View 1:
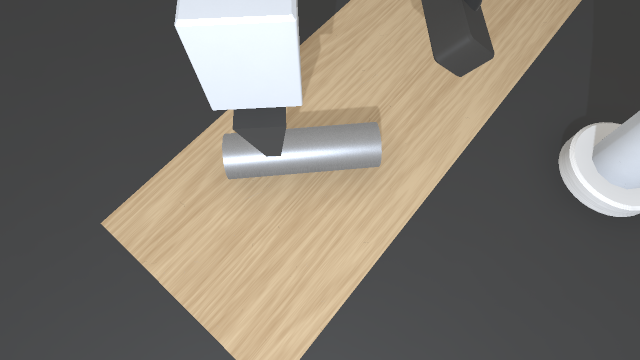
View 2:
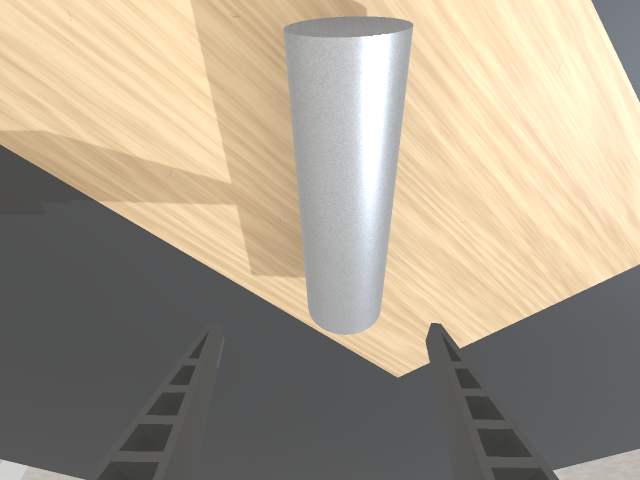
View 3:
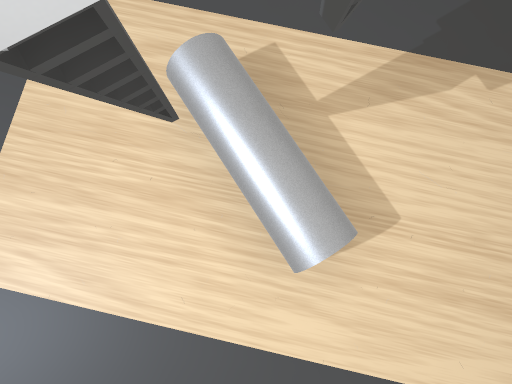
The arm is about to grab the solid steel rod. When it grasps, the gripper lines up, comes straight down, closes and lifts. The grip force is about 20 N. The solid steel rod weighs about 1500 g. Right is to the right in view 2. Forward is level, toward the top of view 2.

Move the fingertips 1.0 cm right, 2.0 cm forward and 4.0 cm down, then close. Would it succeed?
No.

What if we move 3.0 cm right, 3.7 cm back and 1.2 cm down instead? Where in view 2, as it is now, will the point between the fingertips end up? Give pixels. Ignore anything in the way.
[388, 359]

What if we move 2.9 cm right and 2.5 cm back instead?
[394, 369]
